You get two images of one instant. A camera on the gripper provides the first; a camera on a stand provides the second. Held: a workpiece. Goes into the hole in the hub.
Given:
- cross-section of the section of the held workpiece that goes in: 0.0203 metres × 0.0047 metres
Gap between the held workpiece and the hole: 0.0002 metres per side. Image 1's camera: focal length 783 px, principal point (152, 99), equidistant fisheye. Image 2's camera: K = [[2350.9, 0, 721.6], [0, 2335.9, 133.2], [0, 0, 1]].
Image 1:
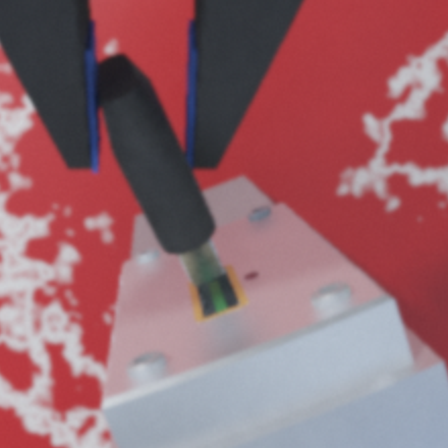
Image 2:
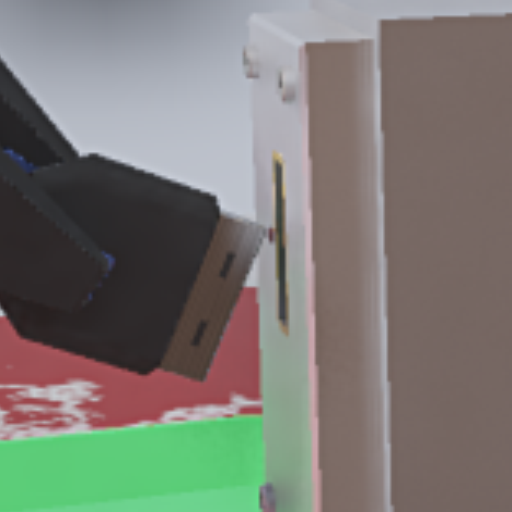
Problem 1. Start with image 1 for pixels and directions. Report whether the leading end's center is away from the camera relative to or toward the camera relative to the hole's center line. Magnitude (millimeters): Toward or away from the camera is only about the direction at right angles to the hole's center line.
away, 7 mm
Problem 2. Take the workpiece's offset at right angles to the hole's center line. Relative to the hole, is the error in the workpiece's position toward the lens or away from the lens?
Away from the lens
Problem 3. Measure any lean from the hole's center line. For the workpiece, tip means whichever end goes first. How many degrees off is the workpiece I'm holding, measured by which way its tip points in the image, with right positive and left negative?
4°
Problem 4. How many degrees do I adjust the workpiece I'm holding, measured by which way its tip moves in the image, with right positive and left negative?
-4°
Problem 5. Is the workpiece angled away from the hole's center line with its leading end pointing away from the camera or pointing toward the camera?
away
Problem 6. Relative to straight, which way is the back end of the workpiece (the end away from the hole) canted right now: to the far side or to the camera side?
Camera side
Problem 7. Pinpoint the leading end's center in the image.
(194, 240)
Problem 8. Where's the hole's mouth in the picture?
(215, 291)
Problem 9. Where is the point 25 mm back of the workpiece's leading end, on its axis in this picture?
(124, 96)
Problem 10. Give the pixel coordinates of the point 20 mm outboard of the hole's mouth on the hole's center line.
(163, 155)
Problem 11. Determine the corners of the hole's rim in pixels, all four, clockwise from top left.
(194, 279), (225, 267), (241, 304), (203, 319)
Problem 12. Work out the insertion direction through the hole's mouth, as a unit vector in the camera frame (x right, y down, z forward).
[0.35, 0.94, 0.01]
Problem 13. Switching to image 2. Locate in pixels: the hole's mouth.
(281, 243)
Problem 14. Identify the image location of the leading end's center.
(231, 302)
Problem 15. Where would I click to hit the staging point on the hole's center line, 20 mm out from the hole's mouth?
(113, 256)
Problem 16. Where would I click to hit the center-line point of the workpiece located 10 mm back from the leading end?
(154, 277)
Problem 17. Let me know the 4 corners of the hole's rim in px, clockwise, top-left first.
(274, 157), (282, 164), (287, 329), (279, 320)
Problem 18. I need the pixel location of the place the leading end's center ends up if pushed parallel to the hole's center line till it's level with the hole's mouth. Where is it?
(283, 297)
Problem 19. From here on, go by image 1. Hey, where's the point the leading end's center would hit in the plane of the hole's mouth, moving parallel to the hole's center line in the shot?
(209, 280)
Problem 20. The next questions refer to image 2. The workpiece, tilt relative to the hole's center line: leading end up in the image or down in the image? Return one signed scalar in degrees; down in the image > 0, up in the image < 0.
23
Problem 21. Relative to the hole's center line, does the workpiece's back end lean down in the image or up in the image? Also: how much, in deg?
up, 23°
